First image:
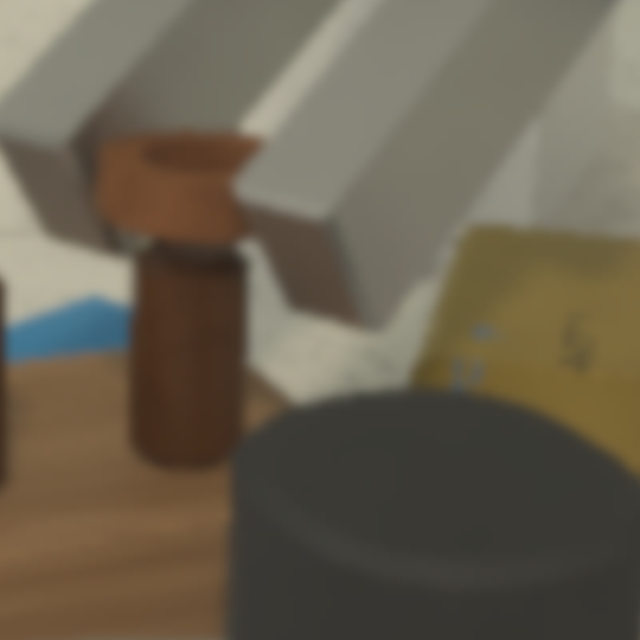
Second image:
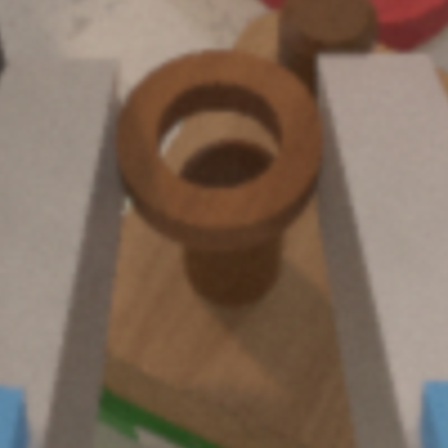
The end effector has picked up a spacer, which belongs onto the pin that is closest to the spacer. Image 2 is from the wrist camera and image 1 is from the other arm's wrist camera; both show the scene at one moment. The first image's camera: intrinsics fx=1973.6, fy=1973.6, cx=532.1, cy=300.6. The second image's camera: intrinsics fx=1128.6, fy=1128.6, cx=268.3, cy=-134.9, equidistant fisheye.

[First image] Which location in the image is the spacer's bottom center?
(203, 211)

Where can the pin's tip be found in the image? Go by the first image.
(191, 245)

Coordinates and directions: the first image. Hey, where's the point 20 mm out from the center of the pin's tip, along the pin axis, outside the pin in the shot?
(195, 84)

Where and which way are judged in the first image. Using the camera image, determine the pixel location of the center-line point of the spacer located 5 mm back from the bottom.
(204, 172)

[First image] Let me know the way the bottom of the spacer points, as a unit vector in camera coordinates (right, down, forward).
[-0.08, 0.94, 0.33]

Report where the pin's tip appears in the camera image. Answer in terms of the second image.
(232, 179)

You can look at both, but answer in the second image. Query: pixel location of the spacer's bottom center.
(219, 162)

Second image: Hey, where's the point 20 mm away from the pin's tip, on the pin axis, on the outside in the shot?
(233, 95)

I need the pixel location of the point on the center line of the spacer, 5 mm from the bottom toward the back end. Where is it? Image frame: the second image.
(219, 141)

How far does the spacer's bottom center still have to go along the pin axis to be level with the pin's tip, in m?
0.005 m

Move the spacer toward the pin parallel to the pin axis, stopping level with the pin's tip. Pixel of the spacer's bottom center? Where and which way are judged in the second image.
(219, 179)

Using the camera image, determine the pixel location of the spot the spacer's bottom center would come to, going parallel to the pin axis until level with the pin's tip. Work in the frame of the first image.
(202, 248)

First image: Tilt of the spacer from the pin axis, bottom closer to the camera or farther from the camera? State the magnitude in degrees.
0.0°

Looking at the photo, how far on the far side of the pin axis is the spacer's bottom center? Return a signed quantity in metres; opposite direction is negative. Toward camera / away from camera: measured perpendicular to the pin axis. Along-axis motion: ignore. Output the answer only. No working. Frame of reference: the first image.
-0.001

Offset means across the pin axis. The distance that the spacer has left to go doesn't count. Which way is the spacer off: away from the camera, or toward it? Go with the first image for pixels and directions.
toward

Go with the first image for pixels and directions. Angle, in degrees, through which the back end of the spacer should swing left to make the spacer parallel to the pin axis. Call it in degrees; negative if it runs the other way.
0.0

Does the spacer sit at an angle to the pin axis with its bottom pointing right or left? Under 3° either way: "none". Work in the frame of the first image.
none

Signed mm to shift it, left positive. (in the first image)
1 mm

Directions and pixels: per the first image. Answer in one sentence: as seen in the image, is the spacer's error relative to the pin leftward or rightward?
Its error is rightward.
